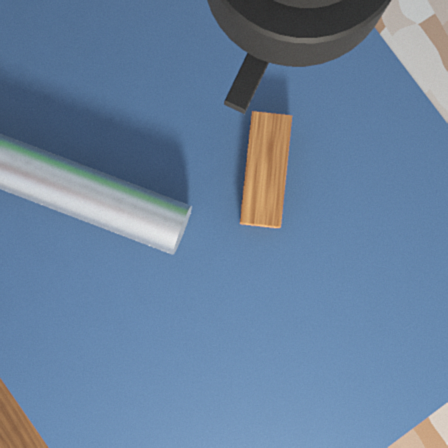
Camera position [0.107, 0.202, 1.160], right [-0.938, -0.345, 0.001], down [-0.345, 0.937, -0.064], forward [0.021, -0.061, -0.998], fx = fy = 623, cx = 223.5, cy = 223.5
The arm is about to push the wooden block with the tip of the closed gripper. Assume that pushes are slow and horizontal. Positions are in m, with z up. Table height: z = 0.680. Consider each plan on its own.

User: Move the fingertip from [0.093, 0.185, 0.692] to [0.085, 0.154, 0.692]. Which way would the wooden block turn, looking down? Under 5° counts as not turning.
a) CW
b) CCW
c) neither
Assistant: b

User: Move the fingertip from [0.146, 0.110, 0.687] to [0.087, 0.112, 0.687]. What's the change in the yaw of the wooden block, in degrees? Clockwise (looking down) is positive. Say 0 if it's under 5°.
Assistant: 46

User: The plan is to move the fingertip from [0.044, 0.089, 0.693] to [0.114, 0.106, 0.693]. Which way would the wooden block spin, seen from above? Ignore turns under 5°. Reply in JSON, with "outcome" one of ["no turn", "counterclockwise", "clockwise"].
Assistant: {"outcome": "counterclockwise"}

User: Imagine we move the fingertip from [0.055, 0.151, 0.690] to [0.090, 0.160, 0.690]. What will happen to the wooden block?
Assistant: It slides, and turns clockwise by about 20° (seen from above).

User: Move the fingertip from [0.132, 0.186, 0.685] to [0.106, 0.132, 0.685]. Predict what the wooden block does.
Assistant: It slides, and turns counterclockwise by about 15° (seen from above).

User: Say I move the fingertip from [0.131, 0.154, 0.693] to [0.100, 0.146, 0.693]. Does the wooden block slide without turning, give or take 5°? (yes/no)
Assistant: no

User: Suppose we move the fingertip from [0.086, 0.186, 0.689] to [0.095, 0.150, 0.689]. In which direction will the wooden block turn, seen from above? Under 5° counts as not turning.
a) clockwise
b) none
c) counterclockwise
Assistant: b

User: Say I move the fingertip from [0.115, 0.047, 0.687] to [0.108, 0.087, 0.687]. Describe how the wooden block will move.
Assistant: It slides along with almost no turn.

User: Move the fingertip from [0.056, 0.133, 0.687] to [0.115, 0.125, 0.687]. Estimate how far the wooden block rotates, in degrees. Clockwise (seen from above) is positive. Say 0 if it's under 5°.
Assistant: 25
